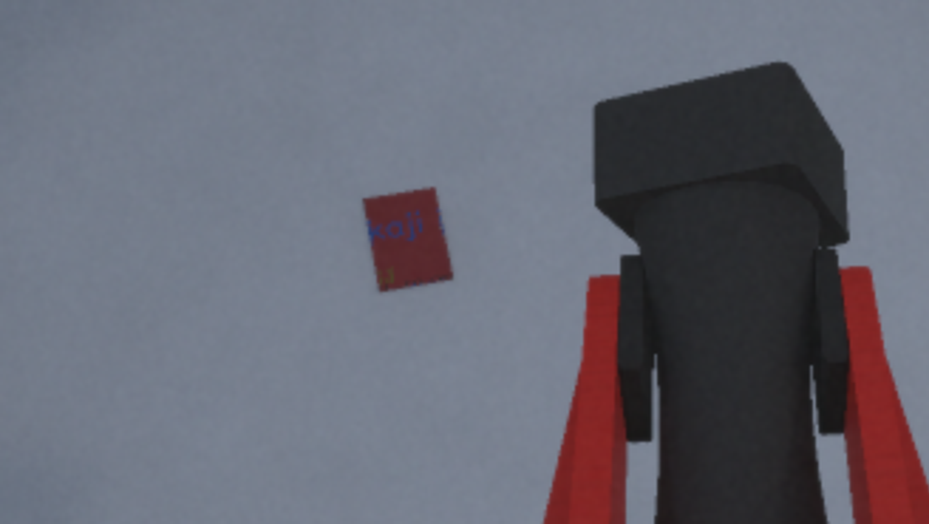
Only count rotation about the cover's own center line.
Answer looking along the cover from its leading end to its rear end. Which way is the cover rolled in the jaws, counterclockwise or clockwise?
Clockwise
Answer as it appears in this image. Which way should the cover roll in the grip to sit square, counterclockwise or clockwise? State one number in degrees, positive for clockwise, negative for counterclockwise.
20
